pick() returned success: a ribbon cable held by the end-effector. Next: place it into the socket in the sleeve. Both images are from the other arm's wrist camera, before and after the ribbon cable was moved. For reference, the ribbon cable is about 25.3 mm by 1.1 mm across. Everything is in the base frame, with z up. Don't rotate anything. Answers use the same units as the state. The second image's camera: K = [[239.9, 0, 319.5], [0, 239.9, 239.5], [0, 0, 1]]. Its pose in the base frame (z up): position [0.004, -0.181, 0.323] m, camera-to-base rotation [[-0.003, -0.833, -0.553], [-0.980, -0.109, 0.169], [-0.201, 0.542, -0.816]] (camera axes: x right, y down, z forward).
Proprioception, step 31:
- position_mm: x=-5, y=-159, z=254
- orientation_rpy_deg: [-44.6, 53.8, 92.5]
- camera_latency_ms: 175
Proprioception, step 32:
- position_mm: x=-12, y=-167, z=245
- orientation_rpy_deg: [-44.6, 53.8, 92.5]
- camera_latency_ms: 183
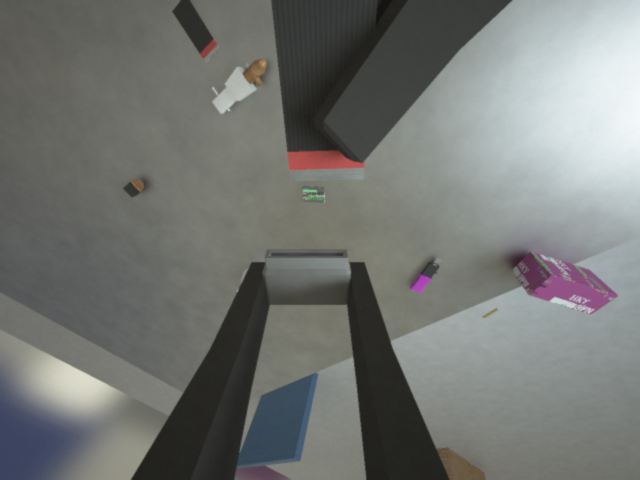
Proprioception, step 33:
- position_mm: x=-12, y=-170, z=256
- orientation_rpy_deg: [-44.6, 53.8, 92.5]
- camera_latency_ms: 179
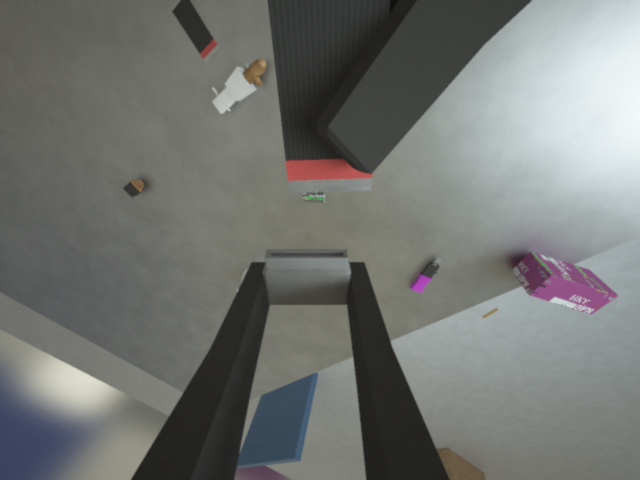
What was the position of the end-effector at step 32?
x=-12, y=-167, z=245
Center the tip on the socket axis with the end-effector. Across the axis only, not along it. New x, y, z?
x=-12, y=-162, z=258
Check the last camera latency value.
179 ms
